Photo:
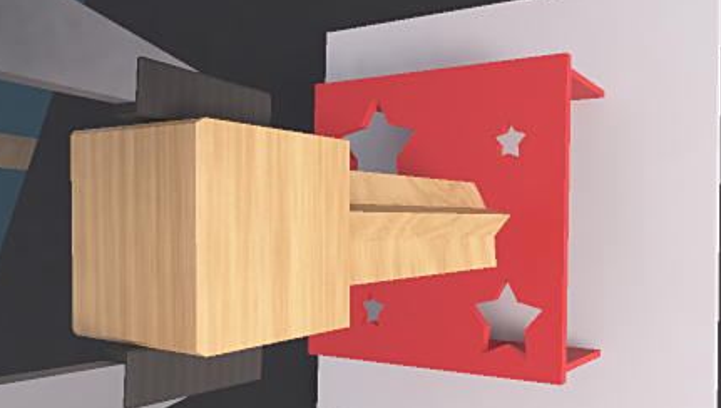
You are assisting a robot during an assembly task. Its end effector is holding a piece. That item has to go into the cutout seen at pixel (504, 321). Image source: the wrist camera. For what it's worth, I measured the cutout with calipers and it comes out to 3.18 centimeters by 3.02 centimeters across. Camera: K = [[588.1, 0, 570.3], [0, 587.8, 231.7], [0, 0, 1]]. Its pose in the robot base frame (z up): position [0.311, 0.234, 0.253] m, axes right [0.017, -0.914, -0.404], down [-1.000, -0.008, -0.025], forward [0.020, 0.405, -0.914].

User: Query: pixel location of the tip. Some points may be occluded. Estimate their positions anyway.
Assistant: (475, 228)
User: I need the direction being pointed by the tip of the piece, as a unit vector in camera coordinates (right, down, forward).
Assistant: [0.43, -0.02, 0.90]
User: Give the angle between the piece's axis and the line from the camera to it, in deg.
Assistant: 34°
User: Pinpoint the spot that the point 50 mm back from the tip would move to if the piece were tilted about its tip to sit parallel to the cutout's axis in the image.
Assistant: (372, 222)
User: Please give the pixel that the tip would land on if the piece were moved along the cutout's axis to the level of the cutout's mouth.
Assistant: (508, 230)
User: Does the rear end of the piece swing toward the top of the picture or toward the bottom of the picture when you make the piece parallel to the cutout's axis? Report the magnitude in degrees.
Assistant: up, 2°
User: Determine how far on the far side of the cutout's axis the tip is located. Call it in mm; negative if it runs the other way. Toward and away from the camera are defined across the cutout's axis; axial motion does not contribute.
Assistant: -4.7
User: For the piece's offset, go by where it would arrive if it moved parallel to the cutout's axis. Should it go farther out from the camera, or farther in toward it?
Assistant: Farther out from the camera, 4.7 mm.
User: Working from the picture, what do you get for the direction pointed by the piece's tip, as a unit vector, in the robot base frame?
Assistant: [0.04, -0.02, -1.00]
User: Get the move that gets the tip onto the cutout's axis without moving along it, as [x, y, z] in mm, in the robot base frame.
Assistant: [-34.6, 0.9, 0.0]
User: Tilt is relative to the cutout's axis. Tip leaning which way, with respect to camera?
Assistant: Toward the camera.
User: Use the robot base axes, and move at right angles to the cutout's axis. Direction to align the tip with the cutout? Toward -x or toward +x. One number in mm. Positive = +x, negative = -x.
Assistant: -34.6
